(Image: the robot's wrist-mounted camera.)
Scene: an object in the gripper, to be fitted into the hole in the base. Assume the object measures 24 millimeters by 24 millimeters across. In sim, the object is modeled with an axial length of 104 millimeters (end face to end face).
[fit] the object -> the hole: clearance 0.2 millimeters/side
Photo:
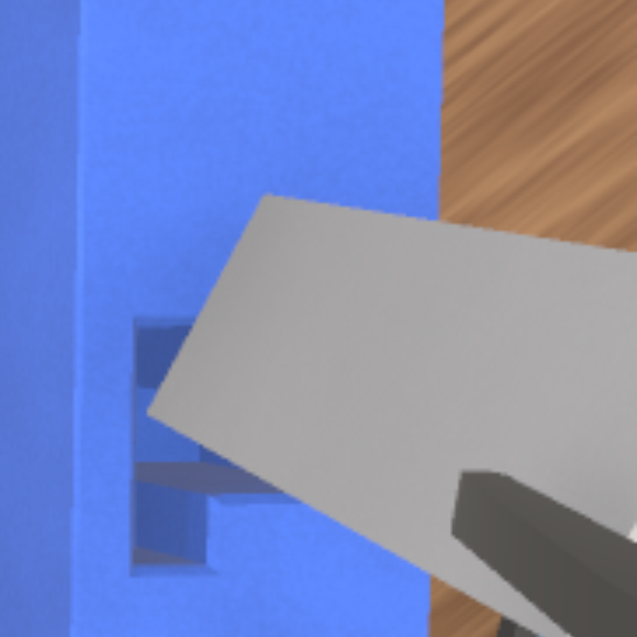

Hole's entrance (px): (259, 445)
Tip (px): (324, 355)
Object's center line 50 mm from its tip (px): (519, 424)
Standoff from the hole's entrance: 7.7 mm
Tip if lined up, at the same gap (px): (303, 452)
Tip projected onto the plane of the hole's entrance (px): (279, 351)

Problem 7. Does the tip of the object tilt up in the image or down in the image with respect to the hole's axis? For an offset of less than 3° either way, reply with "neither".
Up

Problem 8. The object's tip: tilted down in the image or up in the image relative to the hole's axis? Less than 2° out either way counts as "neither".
Up

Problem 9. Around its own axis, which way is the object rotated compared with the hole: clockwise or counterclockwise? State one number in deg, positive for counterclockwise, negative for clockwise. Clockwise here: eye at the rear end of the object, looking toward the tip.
-24

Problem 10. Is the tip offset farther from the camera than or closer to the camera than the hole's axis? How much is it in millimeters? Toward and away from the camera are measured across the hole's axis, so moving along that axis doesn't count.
Farther, 0.6 mm

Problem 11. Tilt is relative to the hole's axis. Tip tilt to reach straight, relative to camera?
15° toward the camera.
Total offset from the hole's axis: 9.8 mm
